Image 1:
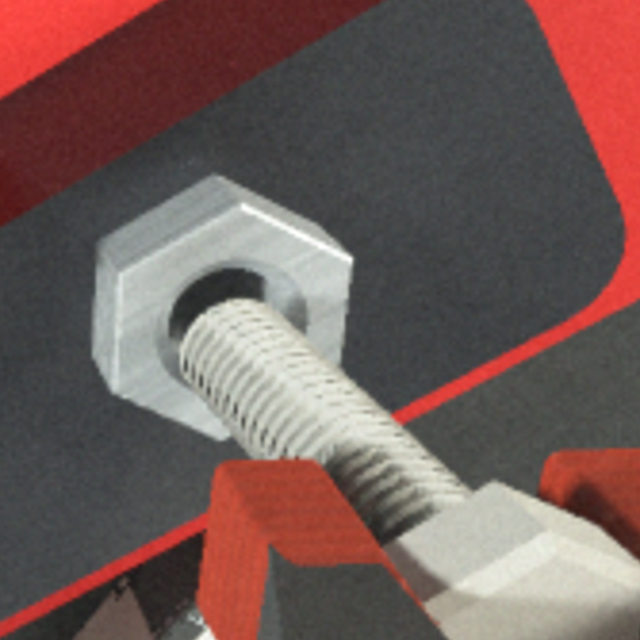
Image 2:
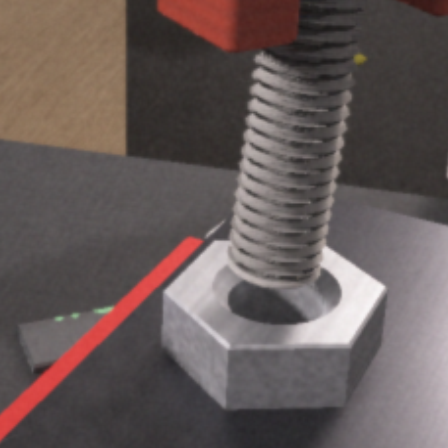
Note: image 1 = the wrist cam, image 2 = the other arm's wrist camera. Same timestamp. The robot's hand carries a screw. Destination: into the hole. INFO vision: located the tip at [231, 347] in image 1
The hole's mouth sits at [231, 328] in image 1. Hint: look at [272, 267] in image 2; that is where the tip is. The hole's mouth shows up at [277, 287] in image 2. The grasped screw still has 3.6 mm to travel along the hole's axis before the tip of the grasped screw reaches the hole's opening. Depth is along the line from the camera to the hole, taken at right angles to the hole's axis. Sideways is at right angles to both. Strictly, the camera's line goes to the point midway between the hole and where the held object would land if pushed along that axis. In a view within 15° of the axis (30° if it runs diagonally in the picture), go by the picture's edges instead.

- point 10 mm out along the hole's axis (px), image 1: [264, 372]
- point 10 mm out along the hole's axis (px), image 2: [282, 218]
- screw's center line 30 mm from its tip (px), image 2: [310, 36]
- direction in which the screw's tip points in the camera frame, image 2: [-0.13, 0.93, 0.35]
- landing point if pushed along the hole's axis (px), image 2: [271, 291]
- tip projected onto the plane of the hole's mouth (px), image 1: [220, 332]
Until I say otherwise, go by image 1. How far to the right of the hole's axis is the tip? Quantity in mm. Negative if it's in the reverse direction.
-1.2
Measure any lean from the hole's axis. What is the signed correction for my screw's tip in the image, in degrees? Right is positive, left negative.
5°
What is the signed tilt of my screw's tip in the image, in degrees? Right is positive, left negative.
-5°
